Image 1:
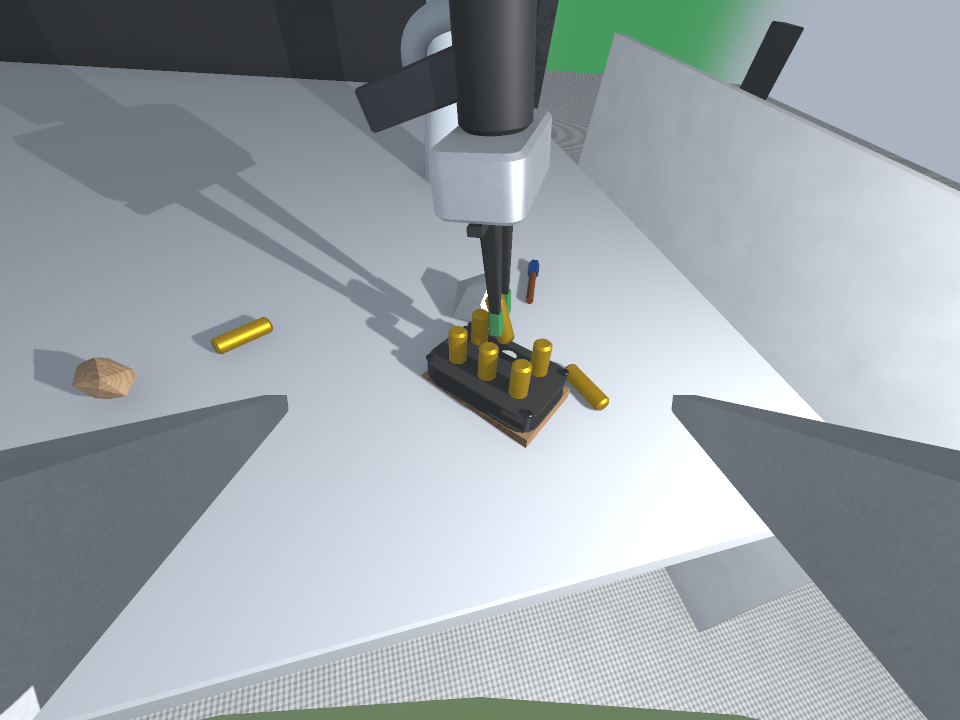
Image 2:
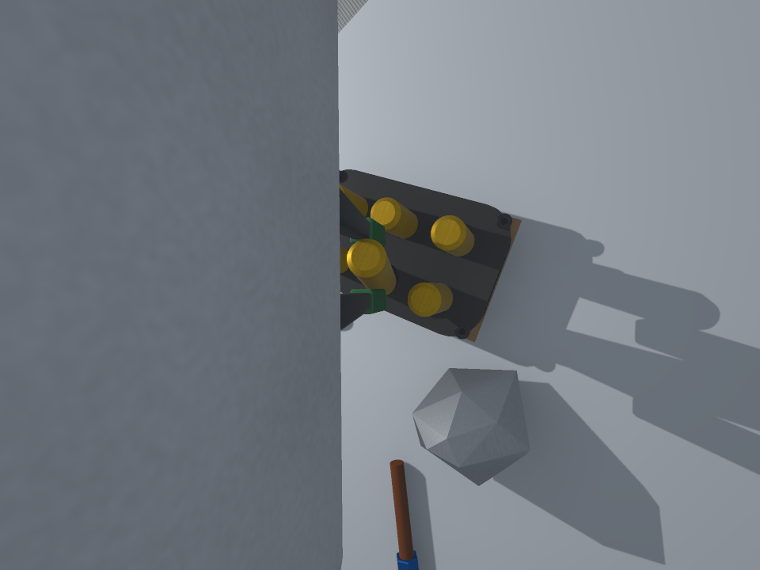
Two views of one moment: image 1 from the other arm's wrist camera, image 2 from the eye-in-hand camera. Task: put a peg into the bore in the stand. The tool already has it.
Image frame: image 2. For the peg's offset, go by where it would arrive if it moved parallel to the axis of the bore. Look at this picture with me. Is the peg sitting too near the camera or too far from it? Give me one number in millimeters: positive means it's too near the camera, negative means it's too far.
+3.4 mm
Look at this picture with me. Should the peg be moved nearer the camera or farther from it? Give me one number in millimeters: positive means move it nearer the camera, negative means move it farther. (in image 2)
-3.4 mm
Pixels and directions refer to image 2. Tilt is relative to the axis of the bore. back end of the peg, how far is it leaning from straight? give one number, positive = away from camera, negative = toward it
-13°
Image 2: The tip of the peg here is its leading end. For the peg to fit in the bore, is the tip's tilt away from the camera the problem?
Yes
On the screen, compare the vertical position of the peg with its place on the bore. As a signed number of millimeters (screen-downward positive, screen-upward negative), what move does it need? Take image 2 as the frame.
-2.4 mm
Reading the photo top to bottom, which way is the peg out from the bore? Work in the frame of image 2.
Toward the bottom
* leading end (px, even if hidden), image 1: x=506, y=339
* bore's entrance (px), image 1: x=507, y=354
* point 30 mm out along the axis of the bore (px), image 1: x=511, y=325
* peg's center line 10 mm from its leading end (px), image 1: x=503, y=330
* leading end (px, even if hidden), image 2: x=381, y=282
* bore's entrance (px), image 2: x=385, y=277
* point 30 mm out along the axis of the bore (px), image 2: x=361, y=275
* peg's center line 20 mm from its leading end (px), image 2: x=375, y=272
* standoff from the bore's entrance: 13.6 mm
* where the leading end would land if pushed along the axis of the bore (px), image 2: x=391, y=282
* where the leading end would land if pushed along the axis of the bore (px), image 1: x=504, y=351
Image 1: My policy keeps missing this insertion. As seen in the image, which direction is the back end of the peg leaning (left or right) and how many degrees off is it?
Left, 15 degrees
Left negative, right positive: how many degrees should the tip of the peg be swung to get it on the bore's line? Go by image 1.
-15°
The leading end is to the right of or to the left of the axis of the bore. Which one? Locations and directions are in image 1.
left
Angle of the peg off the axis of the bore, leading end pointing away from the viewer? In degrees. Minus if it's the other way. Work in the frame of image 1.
9
